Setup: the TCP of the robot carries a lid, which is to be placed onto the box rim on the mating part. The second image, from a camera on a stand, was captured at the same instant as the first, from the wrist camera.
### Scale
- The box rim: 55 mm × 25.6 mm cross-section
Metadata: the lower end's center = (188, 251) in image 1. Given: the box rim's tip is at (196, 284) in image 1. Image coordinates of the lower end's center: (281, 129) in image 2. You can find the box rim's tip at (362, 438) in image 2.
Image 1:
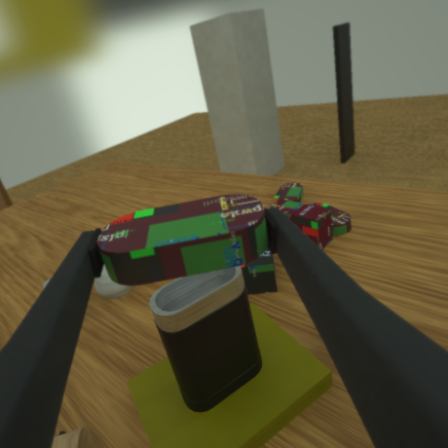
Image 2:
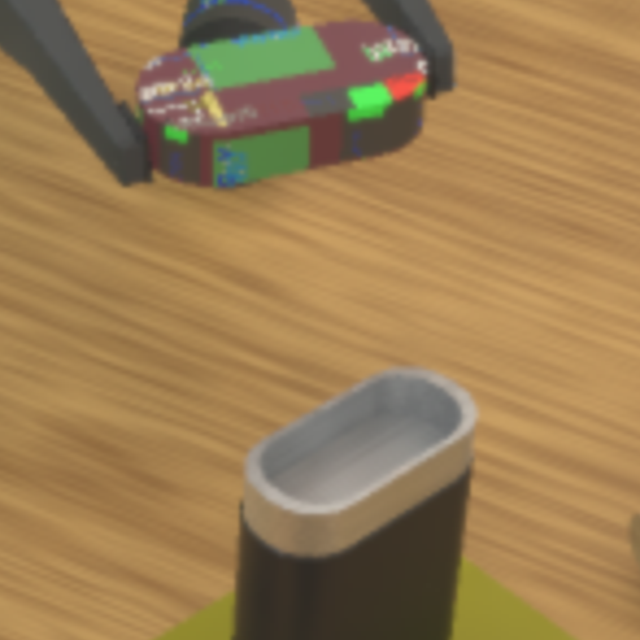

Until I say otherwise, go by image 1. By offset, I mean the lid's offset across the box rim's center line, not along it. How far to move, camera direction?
43.8 mm away from the camera.

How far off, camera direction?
43.8 mm too close to the camera.

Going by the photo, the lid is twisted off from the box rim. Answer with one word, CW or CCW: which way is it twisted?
CW

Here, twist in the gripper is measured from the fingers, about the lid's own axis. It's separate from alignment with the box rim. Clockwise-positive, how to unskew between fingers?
-2°

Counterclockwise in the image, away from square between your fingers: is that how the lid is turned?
No
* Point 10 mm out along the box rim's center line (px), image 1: (192, 269)
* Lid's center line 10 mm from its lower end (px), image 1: (182, 228)
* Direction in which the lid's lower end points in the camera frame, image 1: [0.17, 0.91, 0.39]
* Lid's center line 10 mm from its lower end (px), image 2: (281, 89)
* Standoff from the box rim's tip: 48.6 mm
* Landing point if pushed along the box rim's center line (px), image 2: (268, 313)
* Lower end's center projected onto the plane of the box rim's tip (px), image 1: (214, 344)

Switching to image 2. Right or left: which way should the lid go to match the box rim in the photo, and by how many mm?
Right, 21.7 mm

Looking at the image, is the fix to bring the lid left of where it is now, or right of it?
The fix is to bring it right.
